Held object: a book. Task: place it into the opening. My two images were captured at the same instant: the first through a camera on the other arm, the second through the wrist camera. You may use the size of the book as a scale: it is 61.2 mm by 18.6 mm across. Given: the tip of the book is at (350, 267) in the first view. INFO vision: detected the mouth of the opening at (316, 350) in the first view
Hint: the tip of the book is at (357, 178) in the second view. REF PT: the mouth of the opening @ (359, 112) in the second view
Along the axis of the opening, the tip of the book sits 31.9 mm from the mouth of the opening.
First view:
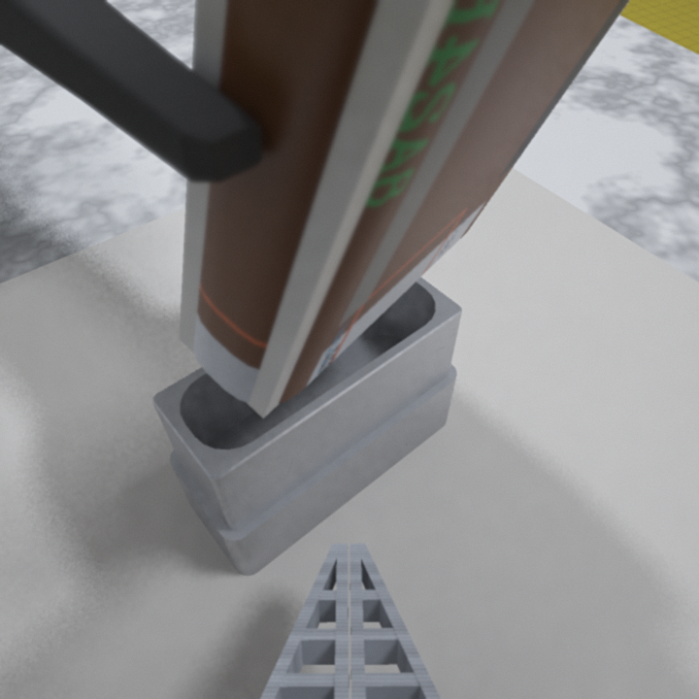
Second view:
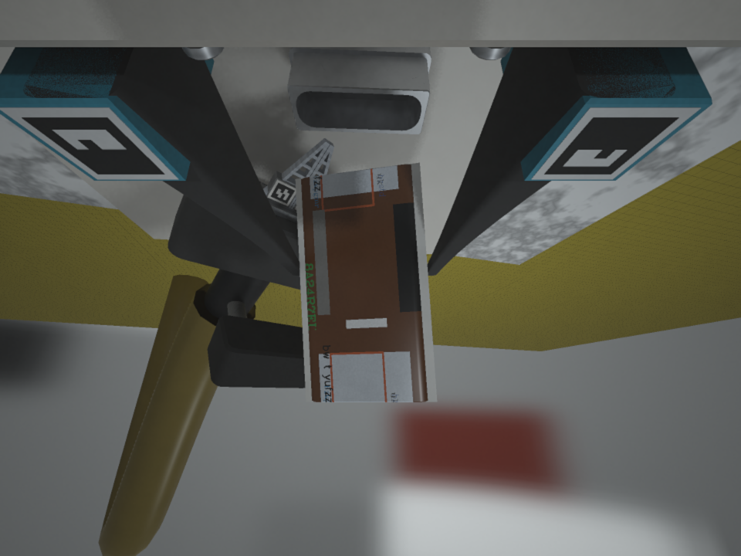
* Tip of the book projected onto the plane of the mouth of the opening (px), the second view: (359, 131)
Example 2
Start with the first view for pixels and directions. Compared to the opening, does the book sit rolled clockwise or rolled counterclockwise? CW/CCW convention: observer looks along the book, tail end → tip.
Counterclockwise
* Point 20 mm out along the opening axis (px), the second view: (357, 141)
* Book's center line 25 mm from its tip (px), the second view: (360, 227)
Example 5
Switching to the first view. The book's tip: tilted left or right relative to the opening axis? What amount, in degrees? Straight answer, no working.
15° left
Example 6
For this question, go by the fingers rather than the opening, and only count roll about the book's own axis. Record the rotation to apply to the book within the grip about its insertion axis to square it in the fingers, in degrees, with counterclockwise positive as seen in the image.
-10°
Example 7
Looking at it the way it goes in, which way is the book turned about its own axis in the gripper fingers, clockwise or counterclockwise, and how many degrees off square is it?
10° counterclockwise
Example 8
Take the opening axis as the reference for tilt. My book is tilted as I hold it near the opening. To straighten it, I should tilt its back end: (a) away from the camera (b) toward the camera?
a
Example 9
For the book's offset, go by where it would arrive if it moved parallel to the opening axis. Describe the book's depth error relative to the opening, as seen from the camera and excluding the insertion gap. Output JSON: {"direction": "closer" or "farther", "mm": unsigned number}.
{"direction": "closer", "mm": 9}
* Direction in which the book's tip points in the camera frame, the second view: [-0.06, -1.00, 0.06]
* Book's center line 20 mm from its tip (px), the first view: (390, 183)
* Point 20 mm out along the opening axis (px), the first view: (311, 283)
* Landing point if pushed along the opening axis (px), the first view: (351, 382)
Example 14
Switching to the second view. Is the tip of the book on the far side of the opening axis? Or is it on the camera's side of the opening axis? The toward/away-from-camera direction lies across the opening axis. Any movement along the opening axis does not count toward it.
Far side
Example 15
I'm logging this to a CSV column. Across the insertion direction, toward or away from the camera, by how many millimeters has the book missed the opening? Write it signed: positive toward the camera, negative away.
-11
